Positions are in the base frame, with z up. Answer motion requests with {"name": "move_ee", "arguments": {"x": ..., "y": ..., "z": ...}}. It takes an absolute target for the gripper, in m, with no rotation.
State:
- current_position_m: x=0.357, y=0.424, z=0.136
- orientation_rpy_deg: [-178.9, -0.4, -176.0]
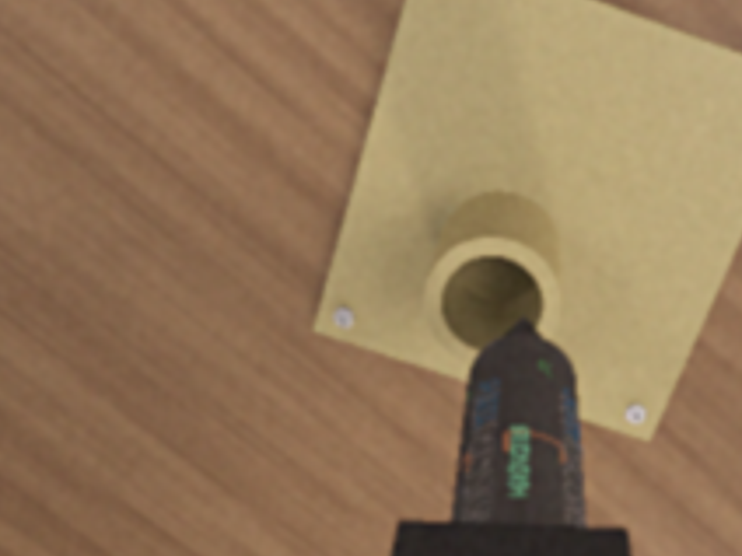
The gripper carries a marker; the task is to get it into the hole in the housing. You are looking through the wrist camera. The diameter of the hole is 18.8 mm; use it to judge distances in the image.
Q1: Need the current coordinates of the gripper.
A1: x=0.357, y=0.424, z=0.136

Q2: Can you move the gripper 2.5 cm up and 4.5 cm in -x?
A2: {"name": "move_ee", "arguments": {"x": 0.312, "y": 0.424, "z": 0.161}}
